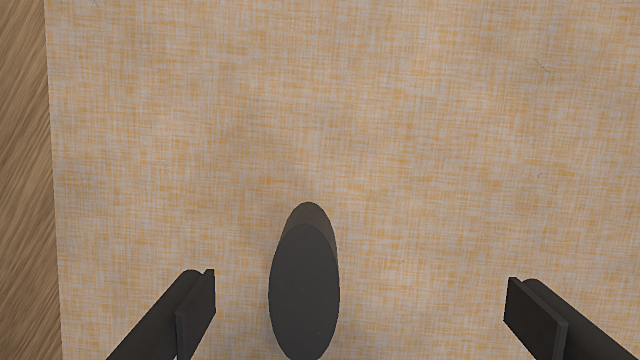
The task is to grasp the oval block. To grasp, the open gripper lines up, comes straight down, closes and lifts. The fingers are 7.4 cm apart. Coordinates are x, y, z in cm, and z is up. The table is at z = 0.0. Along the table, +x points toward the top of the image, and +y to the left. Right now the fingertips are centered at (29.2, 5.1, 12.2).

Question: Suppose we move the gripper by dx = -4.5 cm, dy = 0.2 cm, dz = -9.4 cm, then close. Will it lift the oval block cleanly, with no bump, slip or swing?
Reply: Yes.

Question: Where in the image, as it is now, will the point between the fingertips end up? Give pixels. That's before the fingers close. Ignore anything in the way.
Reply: (338, 287)

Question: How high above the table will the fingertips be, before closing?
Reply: 2.8 cm

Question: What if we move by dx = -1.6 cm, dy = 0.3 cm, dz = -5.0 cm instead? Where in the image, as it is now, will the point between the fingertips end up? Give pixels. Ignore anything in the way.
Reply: (340, 270)

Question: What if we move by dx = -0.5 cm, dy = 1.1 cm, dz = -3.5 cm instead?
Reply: (318, 258)

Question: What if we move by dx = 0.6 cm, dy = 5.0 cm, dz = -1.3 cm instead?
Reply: (184, 252)

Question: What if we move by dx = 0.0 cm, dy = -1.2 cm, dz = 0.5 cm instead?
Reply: (411, 304)

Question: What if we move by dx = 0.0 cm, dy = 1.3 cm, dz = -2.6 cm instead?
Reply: (311, 255)

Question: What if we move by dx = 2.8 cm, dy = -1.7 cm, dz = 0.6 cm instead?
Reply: (441, 194)
